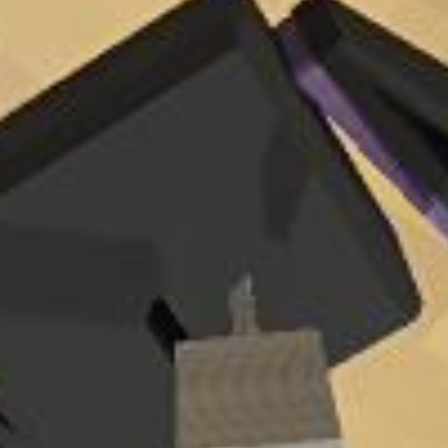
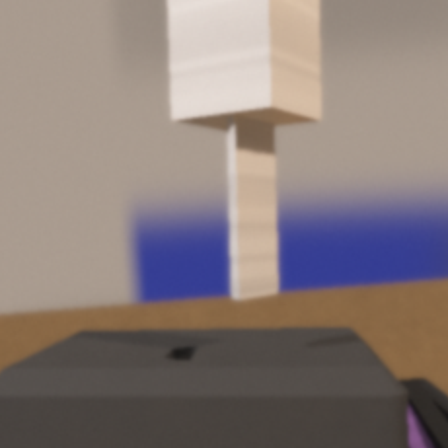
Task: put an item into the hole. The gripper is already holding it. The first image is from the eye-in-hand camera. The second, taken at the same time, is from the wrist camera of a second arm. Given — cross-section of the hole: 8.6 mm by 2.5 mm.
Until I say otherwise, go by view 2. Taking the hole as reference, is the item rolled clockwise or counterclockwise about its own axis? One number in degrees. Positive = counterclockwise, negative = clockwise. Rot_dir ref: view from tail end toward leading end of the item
-27
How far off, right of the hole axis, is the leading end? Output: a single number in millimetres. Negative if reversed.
6.7
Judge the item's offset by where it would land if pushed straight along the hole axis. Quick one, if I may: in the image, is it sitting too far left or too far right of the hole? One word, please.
right
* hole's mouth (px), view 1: [176, 344]
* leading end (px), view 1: [242, 318]
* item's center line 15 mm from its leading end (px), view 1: [252, 396]
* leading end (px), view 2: [252, 296]
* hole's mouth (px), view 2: [181, 353]
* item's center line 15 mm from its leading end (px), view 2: [248, 132]
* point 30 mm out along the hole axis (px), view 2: [171, 25]
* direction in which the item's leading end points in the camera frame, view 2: [0.03, 1.00, 0.05]
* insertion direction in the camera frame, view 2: [0.03, 1.00, 0.05]
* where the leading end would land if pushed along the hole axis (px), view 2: [253, 350]
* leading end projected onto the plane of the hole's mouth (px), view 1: [240, 295]
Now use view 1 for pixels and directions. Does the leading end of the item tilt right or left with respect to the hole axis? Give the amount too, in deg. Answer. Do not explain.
0 deg
